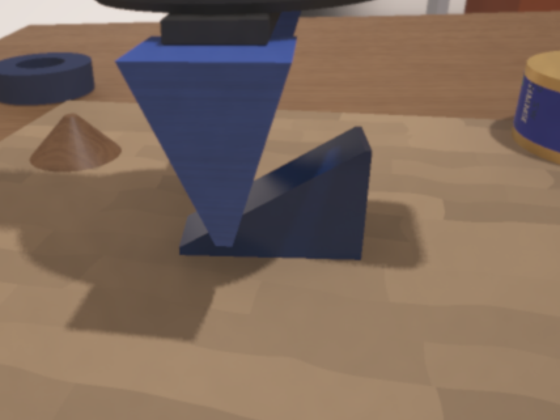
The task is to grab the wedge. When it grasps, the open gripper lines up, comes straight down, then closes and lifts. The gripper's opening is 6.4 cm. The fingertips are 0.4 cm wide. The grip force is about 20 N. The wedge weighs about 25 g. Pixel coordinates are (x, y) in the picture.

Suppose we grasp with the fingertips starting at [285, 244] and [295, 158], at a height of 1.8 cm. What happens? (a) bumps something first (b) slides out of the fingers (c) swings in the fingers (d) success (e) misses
d
